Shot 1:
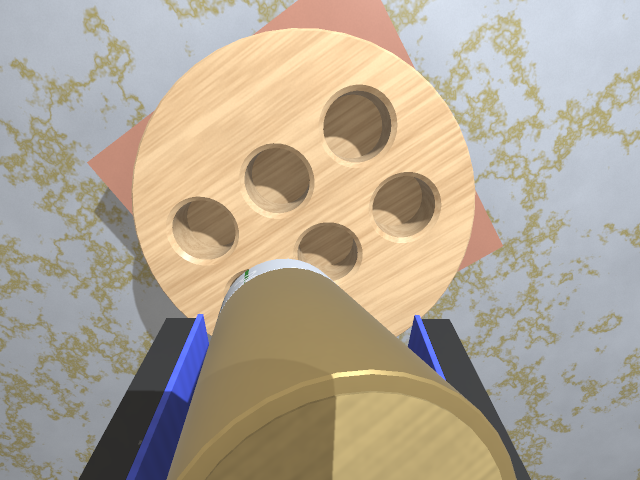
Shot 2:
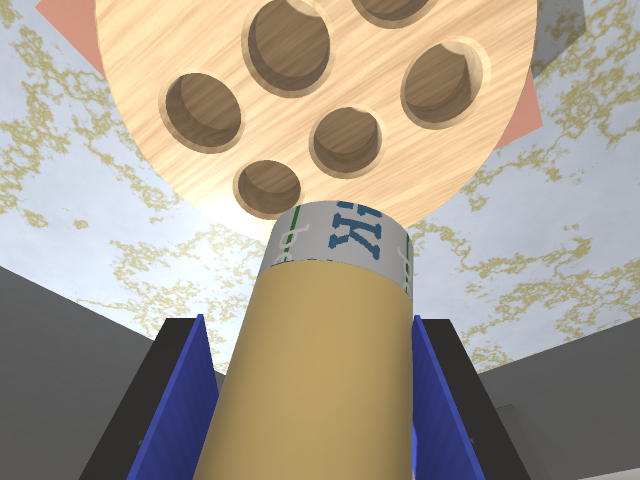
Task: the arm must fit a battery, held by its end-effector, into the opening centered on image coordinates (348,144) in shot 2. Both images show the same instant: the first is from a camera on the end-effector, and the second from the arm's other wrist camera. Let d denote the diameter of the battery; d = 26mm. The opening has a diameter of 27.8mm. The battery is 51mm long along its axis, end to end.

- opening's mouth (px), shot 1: x=276, y=182
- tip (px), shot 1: x=283, y=319
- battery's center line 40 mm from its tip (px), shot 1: x=321, y=455
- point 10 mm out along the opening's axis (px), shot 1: x=274, y=186
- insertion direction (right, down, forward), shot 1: [-0.02, -0.33, 0.94]
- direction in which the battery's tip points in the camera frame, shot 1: [-0.20, -0.09, 0.98]
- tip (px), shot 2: x=340, y=247
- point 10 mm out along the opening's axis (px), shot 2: x=350, y=155
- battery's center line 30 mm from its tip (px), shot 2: x=311, y=429
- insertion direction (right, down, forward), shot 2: [-0.01, -0.64, 0.76]
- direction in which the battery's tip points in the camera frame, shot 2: [0.16, -0.80, 0.58]
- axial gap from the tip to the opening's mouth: 80.0 mm
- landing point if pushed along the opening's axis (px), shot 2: x=327, y=103
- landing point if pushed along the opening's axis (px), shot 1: x=298, y=218
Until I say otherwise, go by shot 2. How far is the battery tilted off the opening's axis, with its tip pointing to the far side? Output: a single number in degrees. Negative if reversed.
-12
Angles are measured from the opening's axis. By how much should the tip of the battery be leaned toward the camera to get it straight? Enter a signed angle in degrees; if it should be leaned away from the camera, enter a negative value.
-12°
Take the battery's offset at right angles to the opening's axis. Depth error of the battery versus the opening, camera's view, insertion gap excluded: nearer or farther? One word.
nearer
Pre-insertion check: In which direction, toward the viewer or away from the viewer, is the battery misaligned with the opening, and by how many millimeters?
Toward the viewer, 17.0 mm
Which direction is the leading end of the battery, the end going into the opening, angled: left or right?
right
